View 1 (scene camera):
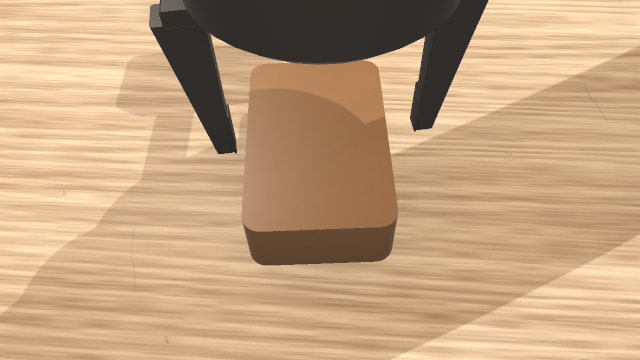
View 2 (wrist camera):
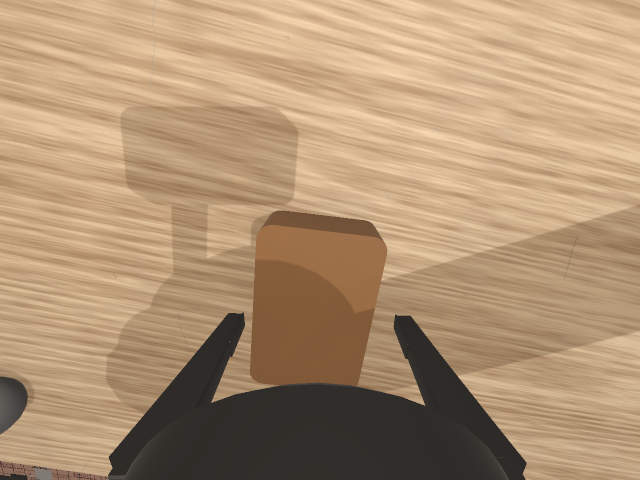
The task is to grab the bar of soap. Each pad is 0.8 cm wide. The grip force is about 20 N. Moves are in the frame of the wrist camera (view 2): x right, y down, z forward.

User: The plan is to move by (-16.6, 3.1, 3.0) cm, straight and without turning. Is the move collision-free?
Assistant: No

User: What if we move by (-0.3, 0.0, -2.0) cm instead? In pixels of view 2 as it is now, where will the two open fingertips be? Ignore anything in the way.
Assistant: (223, 332) and (399, 335)

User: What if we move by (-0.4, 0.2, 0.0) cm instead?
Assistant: (237, 323) and (386, 325)

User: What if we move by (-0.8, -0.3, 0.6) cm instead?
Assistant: (232, 308) and (375, 310)

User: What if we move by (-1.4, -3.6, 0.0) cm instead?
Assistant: (215, 244) and (364, 246)

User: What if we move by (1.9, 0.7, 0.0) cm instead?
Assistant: (284, 332) and (433, 334)

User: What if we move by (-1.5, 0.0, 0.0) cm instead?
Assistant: (212, 318) and (361, 320)
